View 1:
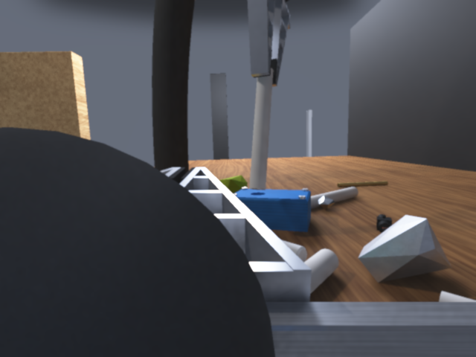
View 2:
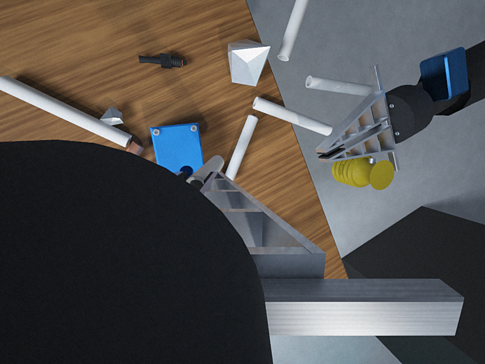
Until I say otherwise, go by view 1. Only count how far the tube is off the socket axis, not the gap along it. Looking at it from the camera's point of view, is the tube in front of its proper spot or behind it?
front
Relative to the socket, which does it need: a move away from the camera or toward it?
away
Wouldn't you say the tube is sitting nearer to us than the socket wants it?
Yes
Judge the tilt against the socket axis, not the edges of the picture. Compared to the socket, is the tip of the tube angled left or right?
Left.
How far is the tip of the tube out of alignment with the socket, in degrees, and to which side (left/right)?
5 degrees, left
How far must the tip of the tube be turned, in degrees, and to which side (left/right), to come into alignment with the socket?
5 degrees, right
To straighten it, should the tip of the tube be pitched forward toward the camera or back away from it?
The tip should be pitched back away from the camera.
